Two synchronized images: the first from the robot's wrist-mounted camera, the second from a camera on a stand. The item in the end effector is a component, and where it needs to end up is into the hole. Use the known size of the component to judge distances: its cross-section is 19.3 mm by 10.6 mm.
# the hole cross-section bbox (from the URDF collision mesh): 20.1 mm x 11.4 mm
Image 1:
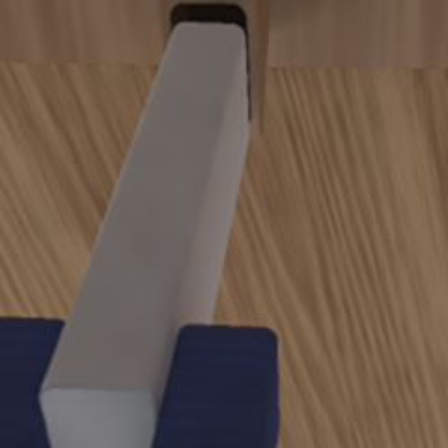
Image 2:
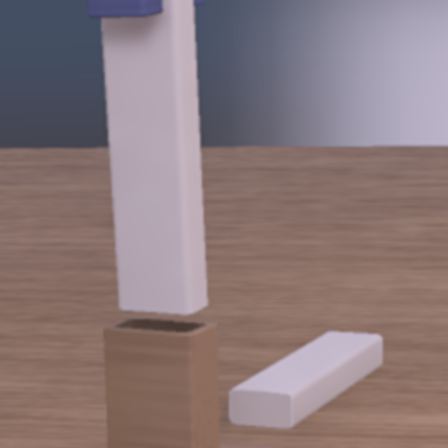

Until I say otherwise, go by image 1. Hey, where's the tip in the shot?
(212, 86)
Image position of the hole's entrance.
(211, 69)
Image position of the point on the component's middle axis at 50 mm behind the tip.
(160, 275)
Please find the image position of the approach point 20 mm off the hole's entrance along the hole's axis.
(201, 131)
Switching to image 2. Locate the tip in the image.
(163, 307)
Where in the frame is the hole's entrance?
(160, 325)
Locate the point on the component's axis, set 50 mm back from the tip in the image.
(151, 92)
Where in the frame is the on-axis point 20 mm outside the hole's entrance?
(157, 240)
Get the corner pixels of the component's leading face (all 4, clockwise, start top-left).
(116, 310), (137, 299), (210, 305), (190, 316)
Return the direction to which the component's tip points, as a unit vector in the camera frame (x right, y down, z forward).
[0.06, 0.95, 0.29]
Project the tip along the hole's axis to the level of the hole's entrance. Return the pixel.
(163, 325)
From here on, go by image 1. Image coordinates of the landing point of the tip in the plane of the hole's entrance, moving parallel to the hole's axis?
(214, 74)
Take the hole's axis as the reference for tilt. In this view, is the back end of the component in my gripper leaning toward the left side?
Yes
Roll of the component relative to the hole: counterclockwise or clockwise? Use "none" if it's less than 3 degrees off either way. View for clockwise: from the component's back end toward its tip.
none
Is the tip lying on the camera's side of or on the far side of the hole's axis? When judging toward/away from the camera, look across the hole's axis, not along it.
Far side
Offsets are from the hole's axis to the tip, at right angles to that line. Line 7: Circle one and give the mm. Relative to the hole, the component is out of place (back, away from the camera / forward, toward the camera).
Back, away from the camera, 1 mm
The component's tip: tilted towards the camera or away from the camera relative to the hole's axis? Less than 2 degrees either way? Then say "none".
none
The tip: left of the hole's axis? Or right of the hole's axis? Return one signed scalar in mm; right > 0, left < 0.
1
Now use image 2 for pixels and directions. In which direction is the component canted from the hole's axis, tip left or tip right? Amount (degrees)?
Right, 1 degree
